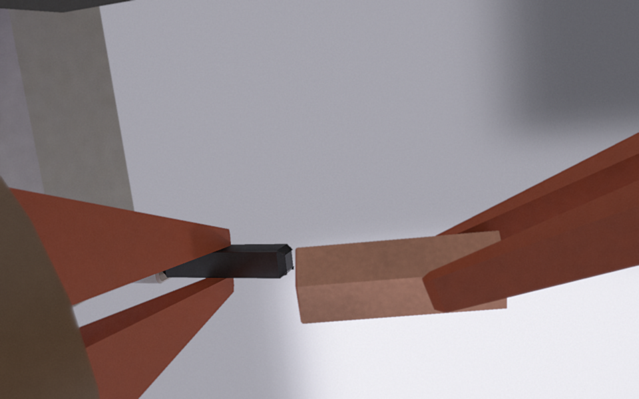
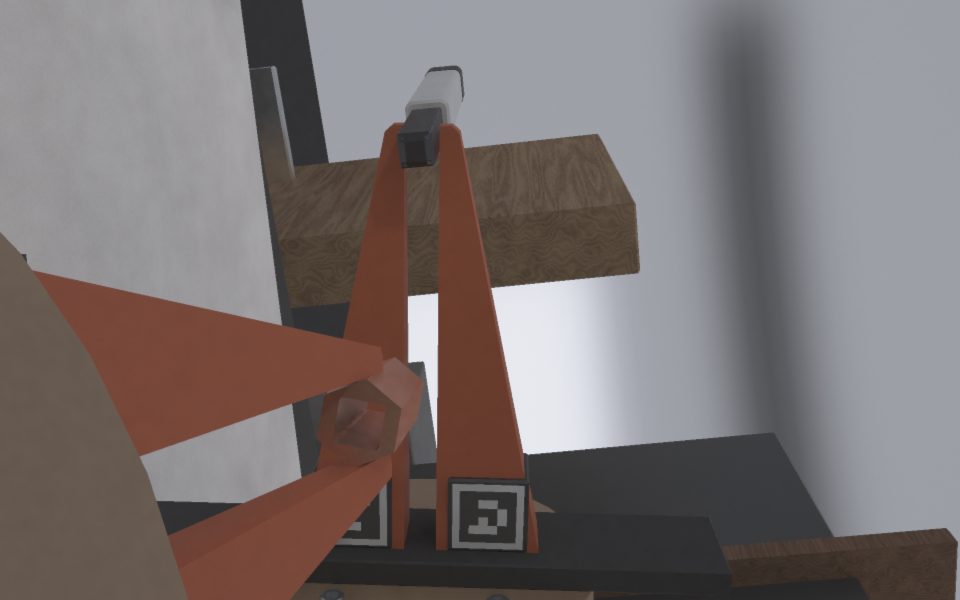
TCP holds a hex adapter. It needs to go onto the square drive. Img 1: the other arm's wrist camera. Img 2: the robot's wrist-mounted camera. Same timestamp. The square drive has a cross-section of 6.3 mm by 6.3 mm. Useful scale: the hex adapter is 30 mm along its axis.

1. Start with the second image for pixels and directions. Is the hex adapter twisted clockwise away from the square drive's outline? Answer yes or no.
Yes

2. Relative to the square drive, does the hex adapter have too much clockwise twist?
Yes.

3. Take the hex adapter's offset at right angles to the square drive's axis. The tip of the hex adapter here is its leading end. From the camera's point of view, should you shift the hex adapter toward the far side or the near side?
The near side

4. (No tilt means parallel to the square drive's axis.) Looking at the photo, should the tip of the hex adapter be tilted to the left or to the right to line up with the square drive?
To the left.

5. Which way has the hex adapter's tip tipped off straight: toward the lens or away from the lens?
Away from the lens, by 15°.
